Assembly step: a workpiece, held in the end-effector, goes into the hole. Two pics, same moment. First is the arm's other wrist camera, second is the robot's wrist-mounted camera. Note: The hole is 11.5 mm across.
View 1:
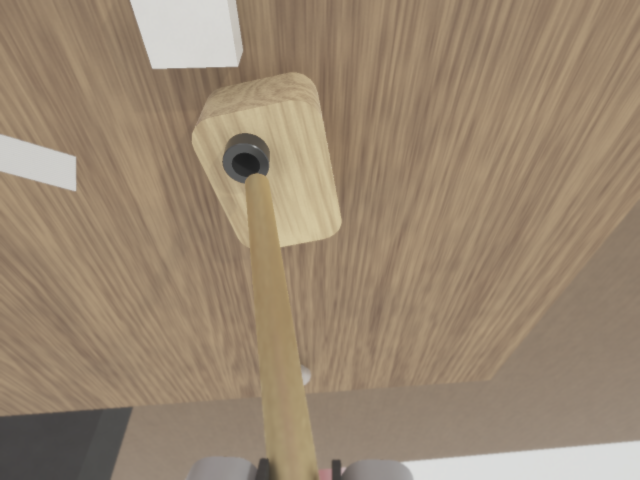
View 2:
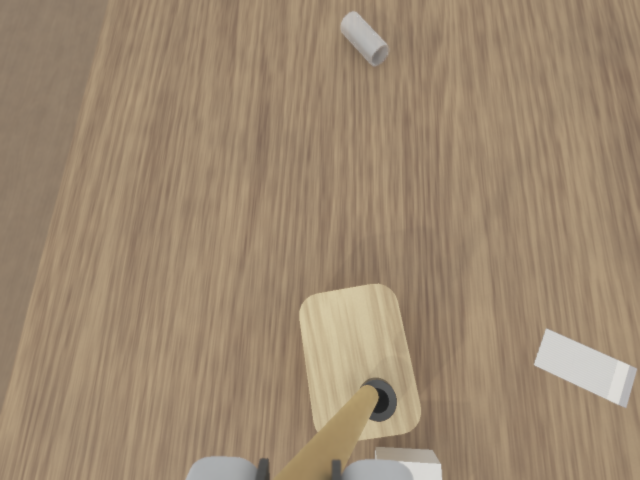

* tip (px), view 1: [257, 184]
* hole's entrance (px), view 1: [245, 165]
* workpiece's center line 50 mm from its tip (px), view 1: [268, 278]
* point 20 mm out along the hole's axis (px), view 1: [241, 193]
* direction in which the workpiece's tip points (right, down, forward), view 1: [-0.21, -0.68, 0.70]
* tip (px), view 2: [367, 396]
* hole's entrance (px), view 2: [377, 400]
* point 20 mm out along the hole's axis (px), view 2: [379, 409]
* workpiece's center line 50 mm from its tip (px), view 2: [350, 420]
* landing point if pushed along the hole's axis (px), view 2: [367, 392]
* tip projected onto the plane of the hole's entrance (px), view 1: [258, 171]

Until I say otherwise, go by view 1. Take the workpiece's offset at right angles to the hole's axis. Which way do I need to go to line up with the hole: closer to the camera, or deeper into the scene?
Closer to the camera.

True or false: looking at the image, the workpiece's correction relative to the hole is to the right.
False

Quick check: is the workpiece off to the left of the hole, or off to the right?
It's off to the right.

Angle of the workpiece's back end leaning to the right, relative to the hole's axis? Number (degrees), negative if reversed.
7.3

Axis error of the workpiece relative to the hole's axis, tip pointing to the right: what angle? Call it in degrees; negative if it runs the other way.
-7.3
